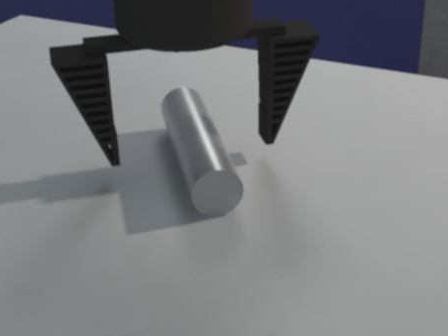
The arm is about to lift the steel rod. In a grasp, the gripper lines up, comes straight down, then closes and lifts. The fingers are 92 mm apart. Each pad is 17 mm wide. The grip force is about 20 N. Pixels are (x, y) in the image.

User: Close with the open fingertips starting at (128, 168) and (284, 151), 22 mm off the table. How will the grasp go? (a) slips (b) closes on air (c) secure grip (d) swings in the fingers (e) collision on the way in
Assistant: a
